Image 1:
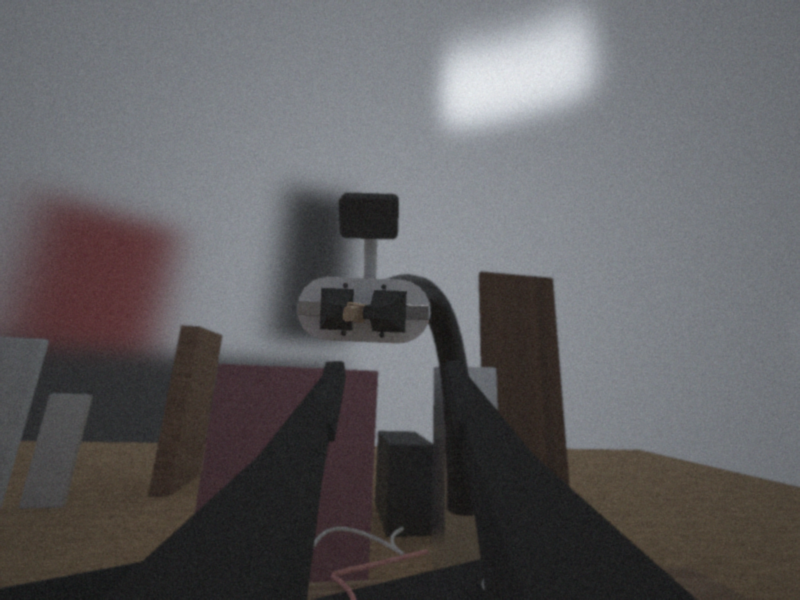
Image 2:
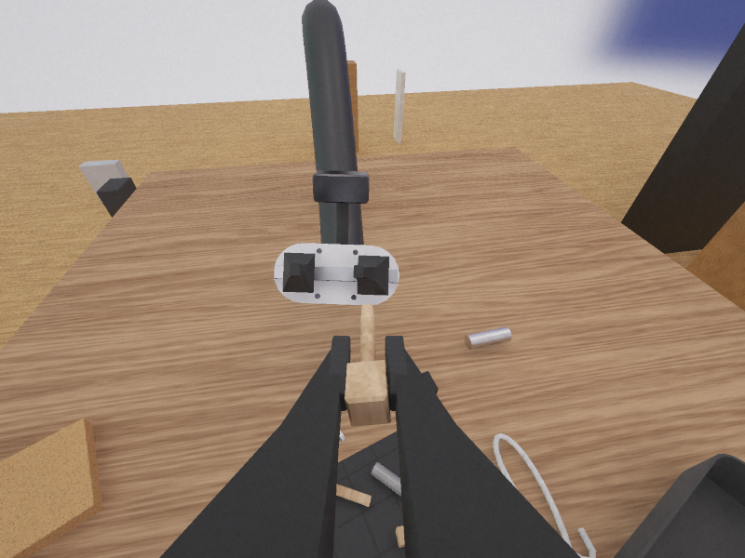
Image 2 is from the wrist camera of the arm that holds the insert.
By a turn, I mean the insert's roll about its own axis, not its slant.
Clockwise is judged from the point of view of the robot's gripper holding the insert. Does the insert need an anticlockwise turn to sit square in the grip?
No
